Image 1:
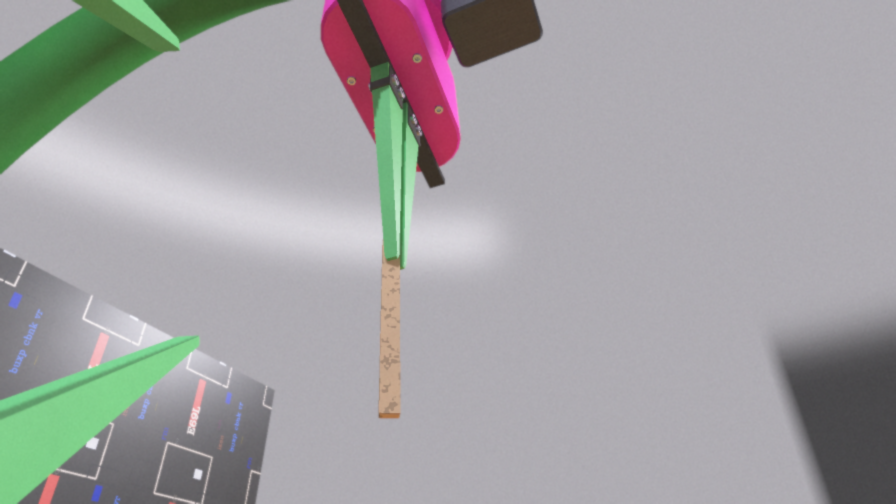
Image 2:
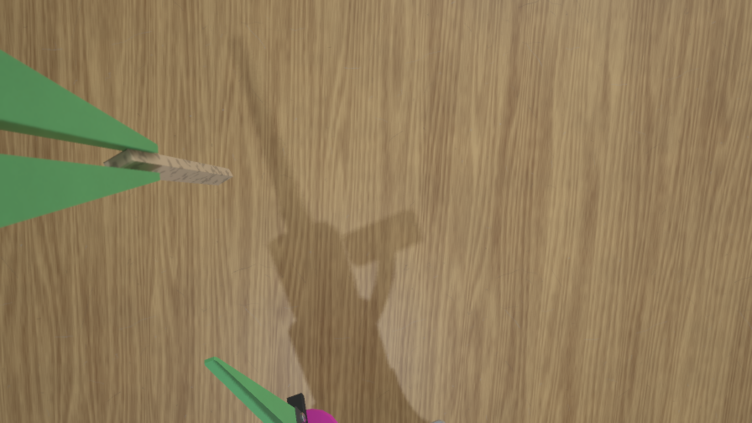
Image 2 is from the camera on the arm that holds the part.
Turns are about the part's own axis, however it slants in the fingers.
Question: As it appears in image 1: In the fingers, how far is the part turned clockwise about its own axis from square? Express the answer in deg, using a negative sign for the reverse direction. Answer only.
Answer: 27.1
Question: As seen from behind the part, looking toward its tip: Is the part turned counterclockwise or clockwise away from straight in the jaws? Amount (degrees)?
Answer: 27.1 degrees counterclockwise
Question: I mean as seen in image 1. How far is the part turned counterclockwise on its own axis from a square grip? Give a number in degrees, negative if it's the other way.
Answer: -27.1
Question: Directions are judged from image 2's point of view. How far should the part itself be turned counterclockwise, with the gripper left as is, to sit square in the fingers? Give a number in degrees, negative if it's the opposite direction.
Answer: -27.1
